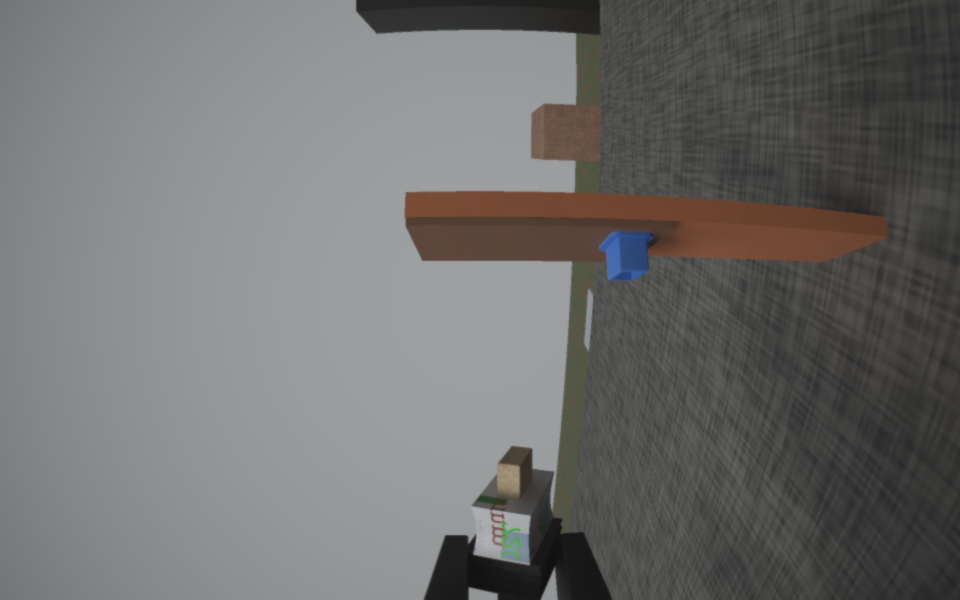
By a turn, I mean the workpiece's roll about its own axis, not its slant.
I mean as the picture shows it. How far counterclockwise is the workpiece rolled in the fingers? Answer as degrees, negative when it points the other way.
-21

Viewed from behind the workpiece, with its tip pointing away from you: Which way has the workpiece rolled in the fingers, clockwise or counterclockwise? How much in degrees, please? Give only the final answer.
21° counterclockwise

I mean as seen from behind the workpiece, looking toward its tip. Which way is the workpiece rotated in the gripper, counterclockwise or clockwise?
counterclockwise
